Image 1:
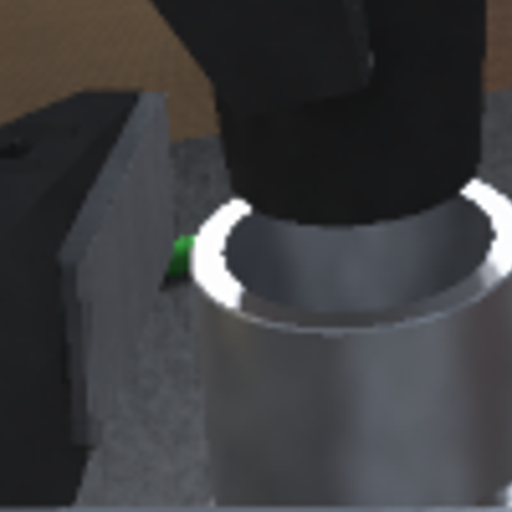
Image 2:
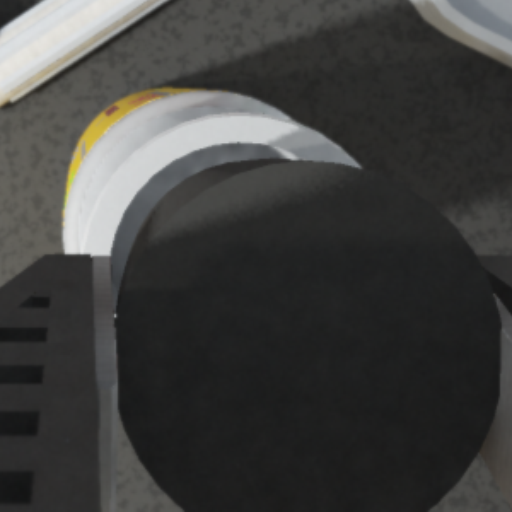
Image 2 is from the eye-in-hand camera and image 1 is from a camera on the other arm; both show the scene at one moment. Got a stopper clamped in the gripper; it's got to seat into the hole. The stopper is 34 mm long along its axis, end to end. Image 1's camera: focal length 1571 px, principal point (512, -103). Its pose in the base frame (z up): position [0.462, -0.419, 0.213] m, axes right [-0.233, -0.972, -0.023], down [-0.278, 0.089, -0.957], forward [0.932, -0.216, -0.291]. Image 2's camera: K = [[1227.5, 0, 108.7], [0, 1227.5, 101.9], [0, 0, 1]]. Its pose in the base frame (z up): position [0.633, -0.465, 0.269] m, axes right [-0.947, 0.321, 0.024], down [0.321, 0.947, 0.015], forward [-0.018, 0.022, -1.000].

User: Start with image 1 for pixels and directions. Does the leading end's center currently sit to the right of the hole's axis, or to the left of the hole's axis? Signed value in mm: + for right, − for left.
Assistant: 0.0
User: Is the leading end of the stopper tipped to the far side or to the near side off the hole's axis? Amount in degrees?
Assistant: 0°
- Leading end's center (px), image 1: (355, 166)
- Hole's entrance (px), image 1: (359, 238)
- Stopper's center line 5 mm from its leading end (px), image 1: (352, 125)
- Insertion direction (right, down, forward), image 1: [0.02, 0.96, 0.29]
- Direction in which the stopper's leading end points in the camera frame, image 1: [0.03, 0.96, 0.29]
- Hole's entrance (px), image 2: (240, 274)
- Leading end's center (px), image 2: (251, 286)
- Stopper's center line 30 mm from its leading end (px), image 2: (299, 346)
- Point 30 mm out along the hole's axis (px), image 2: (282, 323)
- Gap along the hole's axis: 9.1 mm
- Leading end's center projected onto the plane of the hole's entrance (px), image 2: (240, 274)
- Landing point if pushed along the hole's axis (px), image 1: (359, 238)
